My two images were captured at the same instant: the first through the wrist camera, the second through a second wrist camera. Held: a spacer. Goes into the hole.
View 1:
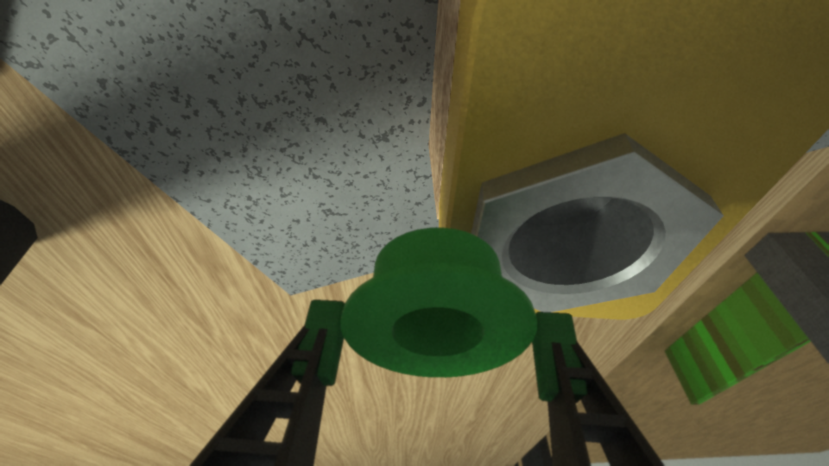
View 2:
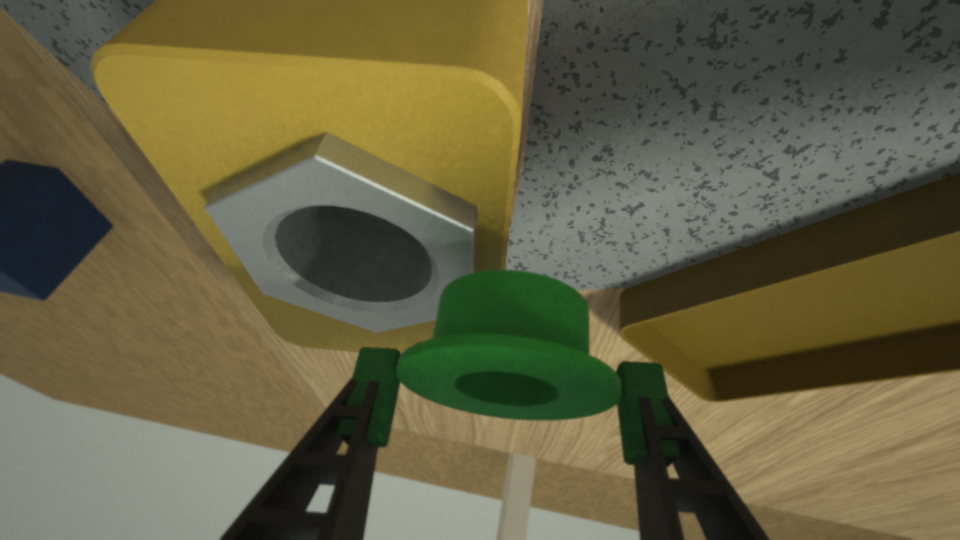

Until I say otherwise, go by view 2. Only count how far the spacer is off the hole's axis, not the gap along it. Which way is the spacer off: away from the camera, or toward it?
toward
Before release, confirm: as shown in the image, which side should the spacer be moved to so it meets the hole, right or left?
Left
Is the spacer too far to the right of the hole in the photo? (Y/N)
Y
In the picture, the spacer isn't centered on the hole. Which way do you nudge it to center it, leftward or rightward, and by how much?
Leftward, 37.1 mm
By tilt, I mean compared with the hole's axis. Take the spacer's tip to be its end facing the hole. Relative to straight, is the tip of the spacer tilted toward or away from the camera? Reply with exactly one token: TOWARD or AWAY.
TOWARD
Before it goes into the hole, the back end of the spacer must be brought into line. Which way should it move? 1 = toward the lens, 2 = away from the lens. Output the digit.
1
